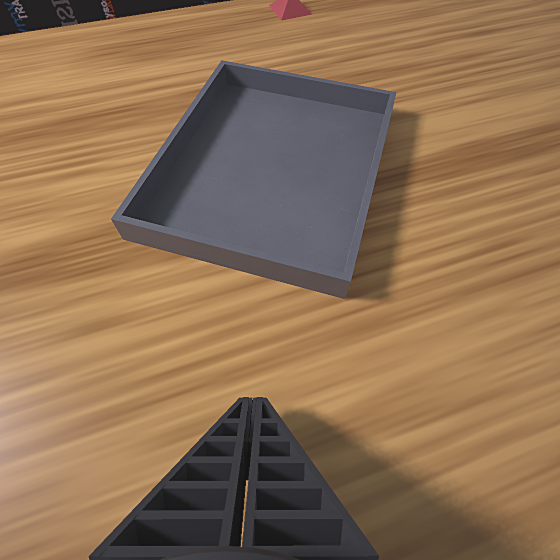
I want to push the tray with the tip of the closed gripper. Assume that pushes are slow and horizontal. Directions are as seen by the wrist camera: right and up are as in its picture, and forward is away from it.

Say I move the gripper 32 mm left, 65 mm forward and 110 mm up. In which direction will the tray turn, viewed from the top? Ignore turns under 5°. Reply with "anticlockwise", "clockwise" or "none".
clockwise

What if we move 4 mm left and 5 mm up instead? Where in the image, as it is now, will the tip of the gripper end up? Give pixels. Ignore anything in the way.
(242, 403)

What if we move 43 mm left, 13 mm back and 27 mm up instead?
(139, 356)
